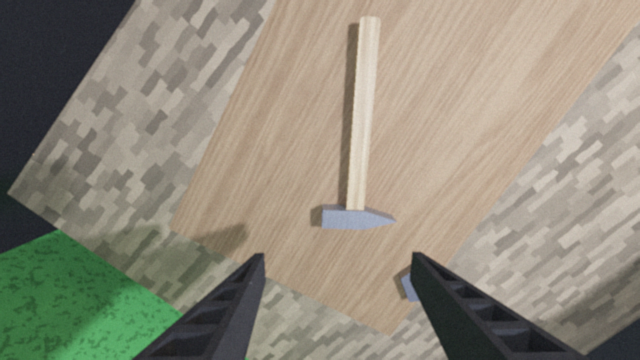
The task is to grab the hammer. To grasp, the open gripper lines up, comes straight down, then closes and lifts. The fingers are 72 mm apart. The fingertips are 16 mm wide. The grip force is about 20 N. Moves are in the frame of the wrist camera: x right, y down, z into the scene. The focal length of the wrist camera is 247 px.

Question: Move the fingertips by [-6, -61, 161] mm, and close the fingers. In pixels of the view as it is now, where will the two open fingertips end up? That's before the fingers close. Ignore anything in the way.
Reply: [290, 164] and [353, 163]

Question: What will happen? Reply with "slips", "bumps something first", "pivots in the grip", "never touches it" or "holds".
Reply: bumps something first
